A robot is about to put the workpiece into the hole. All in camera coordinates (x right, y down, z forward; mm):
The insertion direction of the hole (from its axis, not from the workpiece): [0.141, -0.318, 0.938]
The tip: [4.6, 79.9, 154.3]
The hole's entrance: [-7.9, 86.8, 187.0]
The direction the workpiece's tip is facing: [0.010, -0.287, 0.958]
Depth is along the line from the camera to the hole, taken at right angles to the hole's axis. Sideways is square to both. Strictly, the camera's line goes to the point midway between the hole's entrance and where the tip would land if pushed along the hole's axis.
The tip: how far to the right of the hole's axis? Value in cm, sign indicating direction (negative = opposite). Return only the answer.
1.4
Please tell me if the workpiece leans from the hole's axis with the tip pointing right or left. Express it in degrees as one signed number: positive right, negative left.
-7.1
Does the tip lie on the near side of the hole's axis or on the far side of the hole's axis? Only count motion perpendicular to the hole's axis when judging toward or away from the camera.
Near side
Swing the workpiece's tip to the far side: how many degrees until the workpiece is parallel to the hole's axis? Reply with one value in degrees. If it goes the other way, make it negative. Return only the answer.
-3.2
